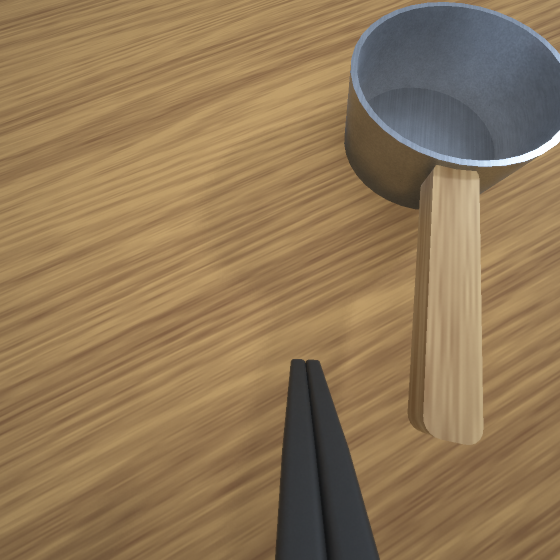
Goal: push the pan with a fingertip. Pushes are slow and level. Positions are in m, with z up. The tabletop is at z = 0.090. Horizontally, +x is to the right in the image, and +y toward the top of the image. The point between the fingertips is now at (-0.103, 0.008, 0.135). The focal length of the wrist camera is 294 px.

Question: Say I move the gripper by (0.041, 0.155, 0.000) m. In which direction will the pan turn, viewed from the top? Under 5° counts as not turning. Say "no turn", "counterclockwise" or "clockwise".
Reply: clockwise
